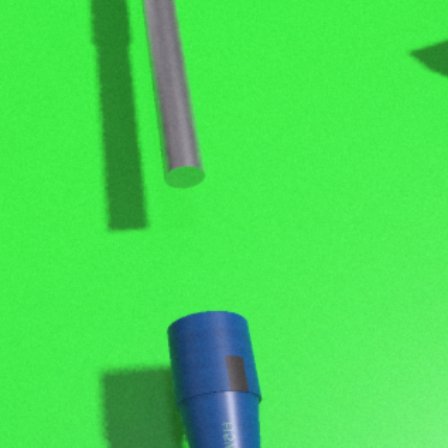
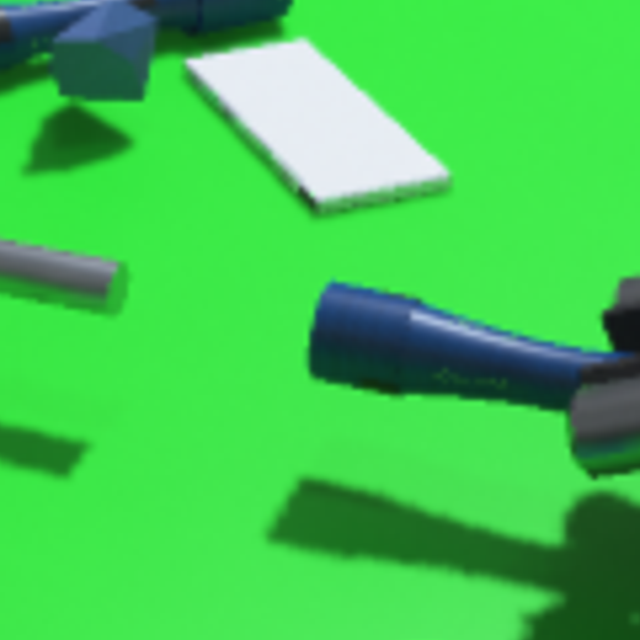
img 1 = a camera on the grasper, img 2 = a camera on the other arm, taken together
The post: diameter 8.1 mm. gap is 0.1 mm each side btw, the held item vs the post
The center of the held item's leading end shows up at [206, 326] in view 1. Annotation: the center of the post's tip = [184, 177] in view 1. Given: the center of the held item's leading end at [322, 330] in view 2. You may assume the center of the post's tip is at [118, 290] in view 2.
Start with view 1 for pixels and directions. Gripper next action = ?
It's lined up and straight, so guide it straight on.
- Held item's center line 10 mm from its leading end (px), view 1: [215, 386]
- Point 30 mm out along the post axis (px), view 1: [207, 326]
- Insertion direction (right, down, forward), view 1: [-0.06, -0.78, 0.62]
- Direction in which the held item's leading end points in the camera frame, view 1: [-0.06, -0.78, 0.62]
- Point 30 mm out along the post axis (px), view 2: [322, 330]
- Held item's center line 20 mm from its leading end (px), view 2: [464, 359]
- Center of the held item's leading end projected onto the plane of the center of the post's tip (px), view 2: [118, 290]
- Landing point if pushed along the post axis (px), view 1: [184, 177]
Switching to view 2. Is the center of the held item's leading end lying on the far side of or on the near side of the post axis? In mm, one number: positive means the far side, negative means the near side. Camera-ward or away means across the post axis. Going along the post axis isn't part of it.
0.0
